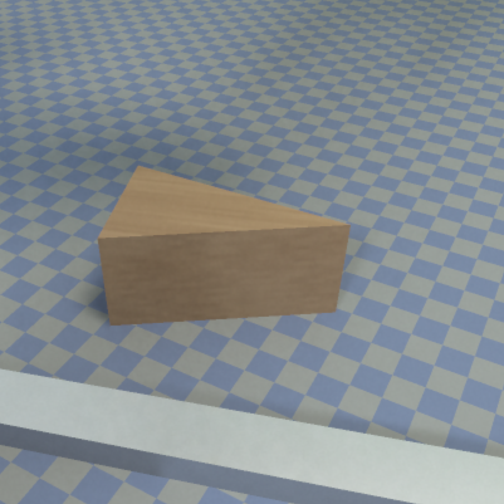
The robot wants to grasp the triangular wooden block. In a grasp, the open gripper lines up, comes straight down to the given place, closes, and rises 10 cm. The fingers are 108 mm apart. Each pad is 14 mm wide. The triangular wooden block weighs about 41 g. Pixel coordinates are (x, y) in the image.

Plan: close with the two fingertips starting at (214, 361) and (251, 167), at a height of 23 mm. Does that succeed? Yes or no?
Yes
